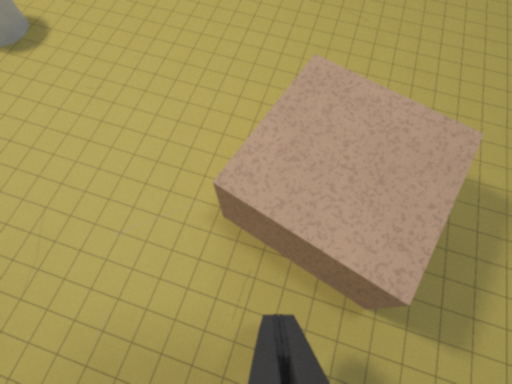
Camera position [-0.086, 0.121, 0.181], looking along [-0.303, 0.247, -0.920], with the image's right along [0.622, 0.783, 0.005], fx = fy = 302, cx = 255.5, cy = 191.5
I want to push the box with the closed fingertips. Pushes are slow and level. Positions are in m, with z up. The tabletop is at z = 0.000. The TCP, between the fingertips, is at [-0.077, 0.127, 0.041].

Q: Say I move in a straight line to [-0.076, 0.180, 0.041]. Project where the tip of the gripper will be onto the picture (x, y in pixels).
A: [366, 251]

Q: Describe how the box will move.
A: It slides, and turns counterclockwise by about 15° (seen from above).

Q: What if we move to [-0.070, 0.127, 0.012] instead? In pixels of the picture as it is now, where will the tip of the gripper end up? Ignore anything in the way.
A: [283, 338]

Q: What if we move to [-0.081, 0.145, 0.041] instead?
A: [304, 292]
